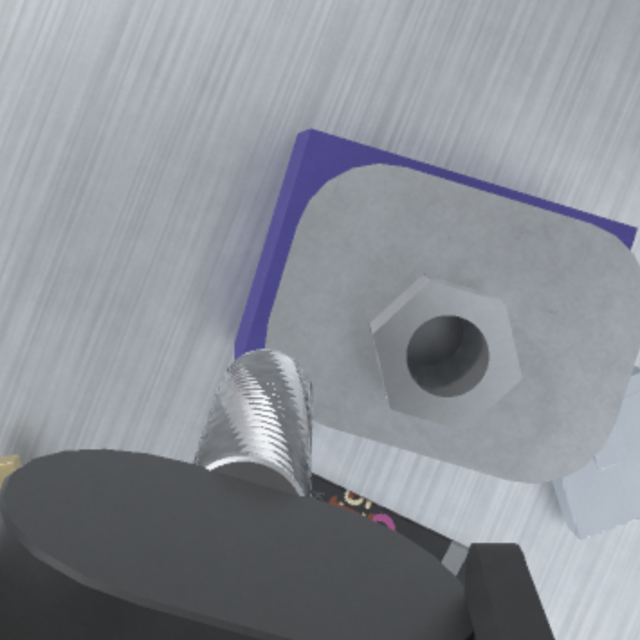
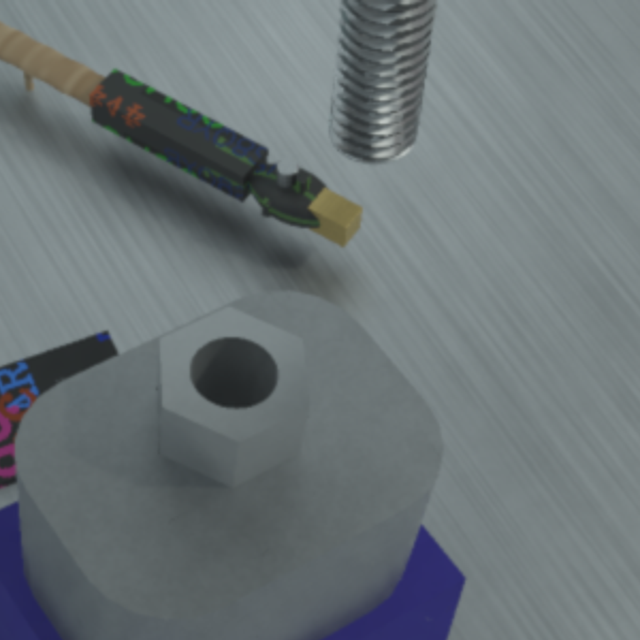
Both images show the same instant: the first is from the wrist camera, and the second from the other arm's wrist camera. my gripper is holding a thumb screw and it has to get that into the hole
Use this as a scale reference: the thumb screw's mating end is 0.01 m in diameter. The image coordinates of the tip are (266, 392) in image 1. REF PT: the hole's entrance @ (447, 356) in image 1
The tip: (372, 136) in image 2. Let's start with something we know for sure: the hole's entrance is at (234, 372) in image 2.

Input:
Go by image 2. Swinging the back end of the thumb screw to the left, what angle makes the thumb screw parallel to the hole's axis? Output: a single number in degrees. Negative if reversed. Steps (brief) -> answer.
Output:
Tip at (372, 136)
10 mm back along its center line: (381, 62)
If it were straight, that would be at (387, 66)
The difference has a component of 6.4 px to the left
At about 9.5 px/mm, that's 6.4 / 9.5 = 0.7 mm
Its back end leans asin(0.7 / 10) = 4° that way, so its tip points to the right
Answer: -4
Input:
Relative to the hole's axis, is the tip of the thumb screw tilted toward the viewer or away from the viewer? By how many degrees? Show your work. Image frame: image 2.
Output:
Tip at (372, 136)
10 mm back along its center line: (381, 62)
If it were straight, that would be at (387, 66)
The difference has a component of 2.4 px away from the viewer
At about 6.6 px/mm, that's 2.4 / 6.6 = 0.4 mm
Its back end leans asin(0.4 / 10) = 2° that way, so its tip points toward the viewer
Answer: 2° toward
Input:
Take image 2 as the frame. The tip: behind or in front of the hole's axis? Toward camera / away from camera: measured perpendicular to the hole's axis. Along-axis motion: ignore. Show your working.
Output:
Tip at (372, 136), hole at (234, 372)
Gap along the axis ≈ 21.8 mm
Pushed straight in, it lands at (344, 266)
Its miss has a component of 122.9 px away from the viewer
Scale that way ≈ 6.51 px/mm
Offset = 122.9 / 6.51 = 18.9 mm
Answer: Behind
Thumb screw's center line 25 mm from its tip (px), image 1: (251, 476)
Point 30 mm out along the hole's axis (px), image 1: (485, 406)
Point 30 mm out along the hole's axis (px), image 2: (258, 191)
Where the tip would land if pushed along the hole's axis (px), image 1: (274, 359)
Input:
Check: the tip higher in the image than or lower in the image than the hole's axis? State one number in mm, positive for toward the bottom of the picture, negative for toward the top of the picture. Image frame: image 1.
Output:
+0.3
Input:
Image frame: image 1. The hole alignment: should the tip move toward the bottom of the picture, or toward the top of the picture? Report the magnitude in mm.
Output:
0.3 mm up
